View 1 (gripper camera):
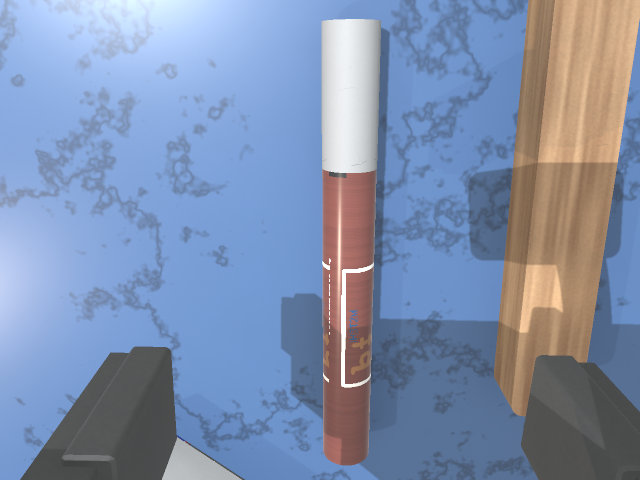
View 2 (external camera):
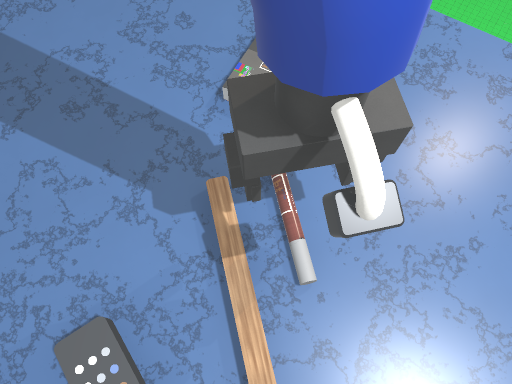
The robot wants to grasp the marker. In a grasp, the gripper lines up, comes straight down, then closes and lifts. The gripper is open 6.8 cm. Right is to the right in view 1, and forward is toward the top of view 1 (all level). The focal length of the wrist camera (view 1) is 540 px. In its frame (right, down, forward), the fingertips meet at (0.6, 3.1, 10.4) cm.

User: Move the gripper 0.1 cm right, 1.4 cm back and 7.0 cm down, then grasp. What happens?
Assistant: It's held firmly, and lifts cleanly.

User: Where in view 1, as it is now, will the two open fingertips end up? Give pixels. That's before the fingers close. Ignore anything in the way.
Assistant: (235, 304) and (445, 308)

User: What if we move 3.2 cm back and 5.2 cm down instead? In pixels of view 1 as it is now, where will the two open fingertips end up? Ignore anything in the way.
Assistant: (226, 386) and (451, 391)

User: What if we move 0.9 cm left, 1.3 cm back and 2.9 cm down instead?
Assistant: (172, 373) and (443, 379)
